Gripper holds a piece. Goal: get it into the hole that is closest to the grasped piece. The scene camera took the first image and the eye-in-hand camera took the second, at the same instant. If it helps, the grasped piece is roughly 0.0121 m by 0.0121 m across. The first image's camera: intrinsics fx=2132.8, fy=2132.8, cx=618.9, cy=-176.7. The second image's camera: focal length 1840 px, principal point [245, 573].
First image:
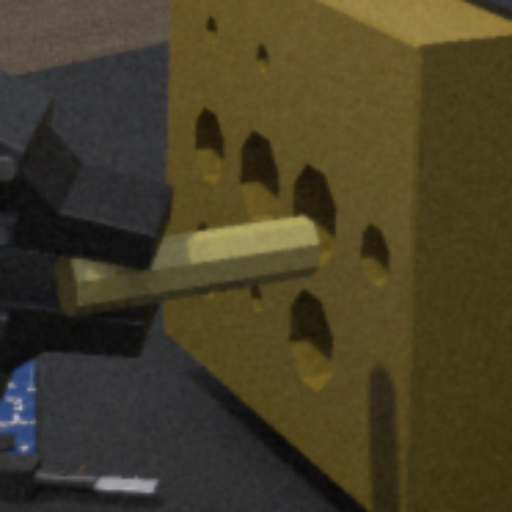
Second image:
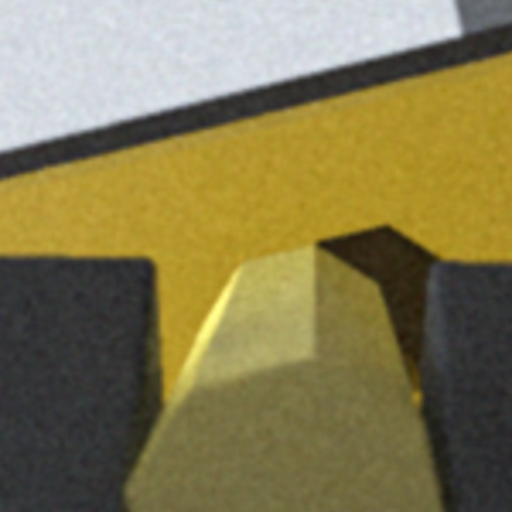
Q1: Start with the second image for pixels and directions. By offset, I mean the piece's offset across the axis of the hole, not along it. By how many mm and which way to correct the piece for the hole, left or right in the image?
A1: 6 mm right
